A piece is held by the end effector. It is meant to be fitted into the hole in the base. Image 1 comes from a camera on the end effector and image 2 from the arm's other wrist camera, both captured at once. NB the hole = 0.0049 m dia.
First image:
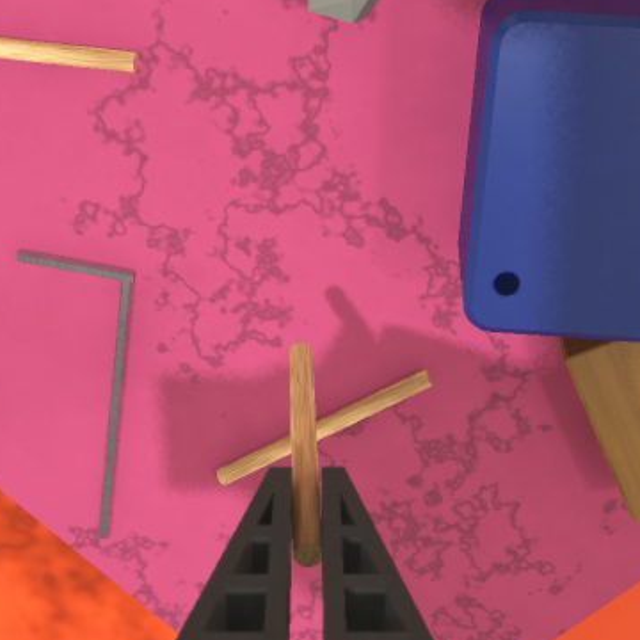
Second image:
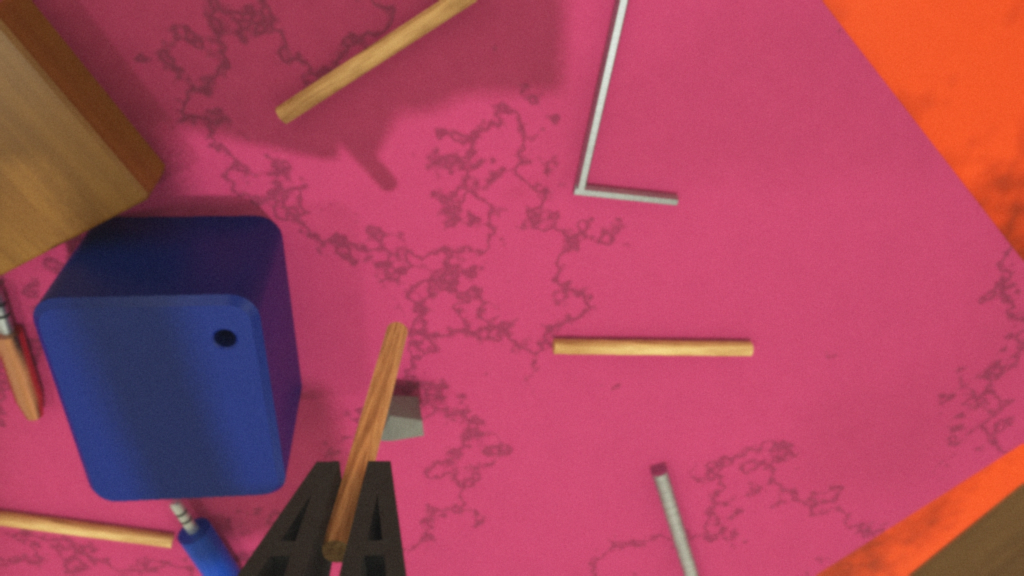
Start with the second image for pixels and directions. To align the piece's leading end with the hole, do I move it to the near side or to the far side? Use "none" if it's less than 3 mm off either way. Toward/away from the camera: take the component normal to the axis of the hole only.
Far side
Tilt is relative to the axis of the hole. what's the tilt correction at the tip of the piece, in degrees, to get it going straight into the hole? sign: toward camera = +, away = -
+3°
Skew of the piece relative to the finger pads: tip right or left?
Right
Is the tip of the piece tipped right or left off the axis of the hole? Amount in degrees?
Right, 8 deg
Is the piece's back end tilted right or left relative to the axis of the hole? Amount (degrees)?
Left, 8 deg
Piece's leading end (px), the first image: x=300, y=352
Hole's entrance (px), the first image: x=506, y=285
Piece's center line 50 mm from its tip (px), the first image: x=306, y=513
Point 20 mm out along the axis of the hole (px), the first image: x=514, y=325
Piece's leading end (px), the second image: x=397, y=331
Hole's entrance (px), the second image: x=224, y=339
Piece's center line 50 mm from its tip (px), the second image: x=350, y=502
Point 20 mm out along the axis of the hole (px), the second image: x=205, y=398
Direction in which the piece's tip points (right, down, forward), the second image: [0.01, -0.48, 0.88]
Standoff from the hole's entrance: 14 mm
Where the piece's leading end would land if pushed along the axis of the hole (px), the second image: x=398, y=293
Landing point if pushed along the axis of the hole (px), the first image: x=307, y=324
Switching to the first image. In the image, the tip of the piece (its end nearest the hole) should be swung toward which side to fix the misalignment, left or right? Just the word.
right
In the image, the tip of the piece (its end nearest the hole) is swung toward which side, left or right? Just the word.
left
